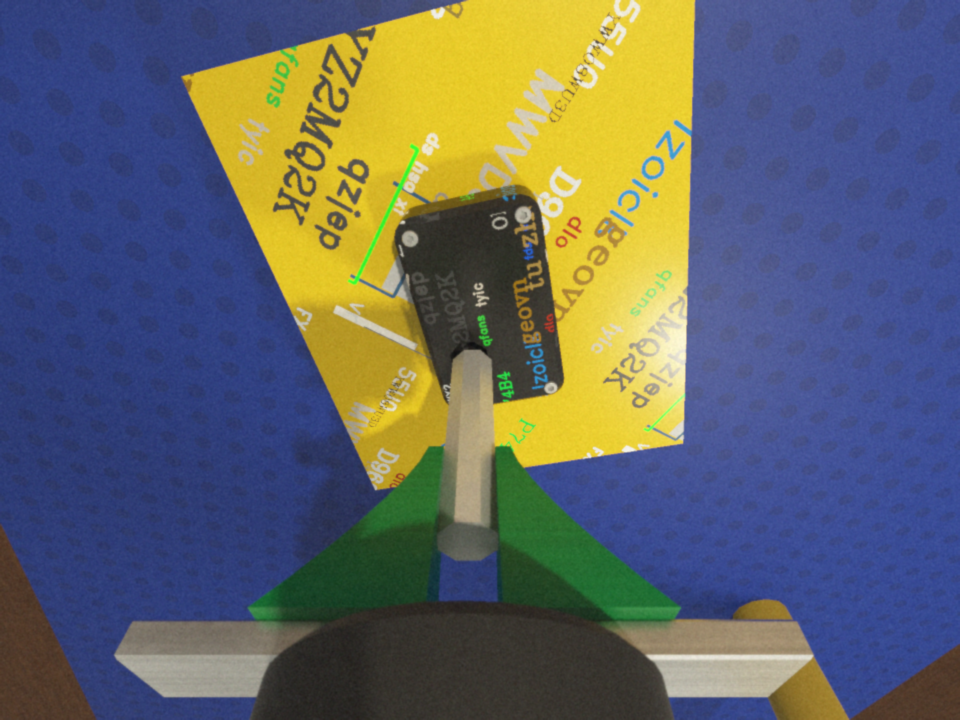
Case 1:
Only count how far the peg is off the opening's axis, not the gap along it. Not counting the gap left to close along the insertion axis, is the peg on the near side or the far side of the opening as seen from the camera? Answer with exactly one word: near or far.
near
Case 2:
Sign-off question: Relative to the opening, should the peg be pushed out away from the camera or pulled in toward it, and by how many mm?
Out away from the camera, 1.8 mm
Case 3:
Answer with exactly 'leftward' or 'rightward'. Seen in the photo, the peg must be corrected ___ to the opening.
leftward
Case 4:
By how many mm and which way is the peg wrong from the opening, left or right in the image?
1.0 mm right
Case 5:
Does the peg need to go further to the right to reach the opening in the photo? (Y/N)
N
